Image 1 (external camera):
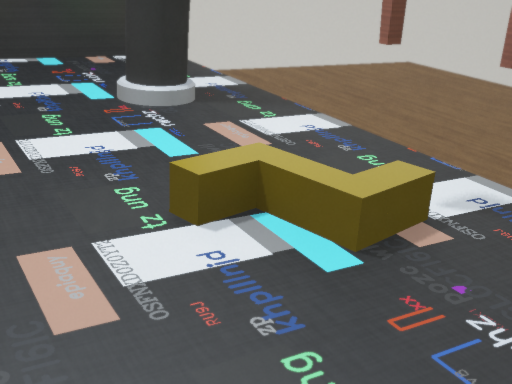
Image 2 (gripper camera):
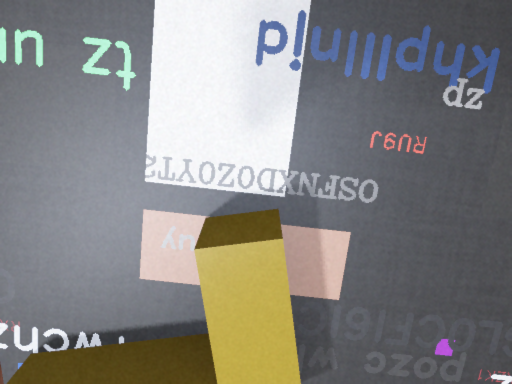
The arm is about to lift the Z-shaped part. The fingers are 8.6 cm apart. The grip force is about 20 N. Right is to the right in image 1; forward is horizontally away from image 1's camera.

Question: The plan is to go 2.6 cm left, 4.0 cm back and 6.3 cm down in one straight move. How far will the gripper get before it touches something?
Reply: All the way
